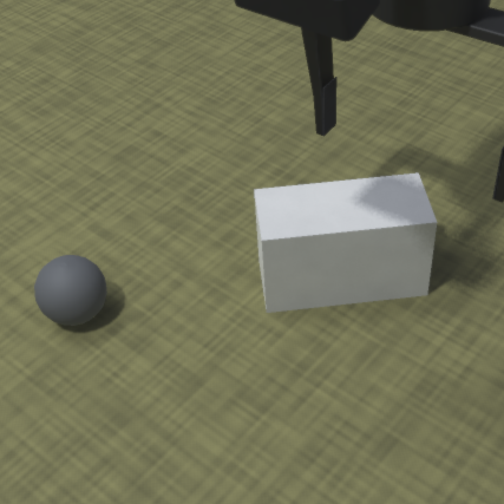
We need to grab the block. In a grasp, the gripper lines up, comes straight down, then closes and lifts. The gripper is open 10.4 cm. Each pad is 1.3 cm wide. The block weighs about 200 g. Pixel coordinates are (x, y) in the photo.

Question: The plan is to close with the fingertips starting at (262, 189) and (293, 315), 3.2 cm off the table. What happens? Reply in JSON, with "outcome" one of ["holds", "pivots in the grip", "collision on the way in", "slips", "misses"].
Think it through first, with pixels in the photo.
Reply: Way in: clear.
The fingers overlap it by 2.5 cm from their tips.
Width at the pads: 4.2 cm
Once gripped, the pads press on it head-on.
Weight: about 200 g
Center of mass: (342, 243), 3.8 cm horizontally from the middle of where it's gripped
The pads can hold that.
Answer: {"outcome": "holds"}
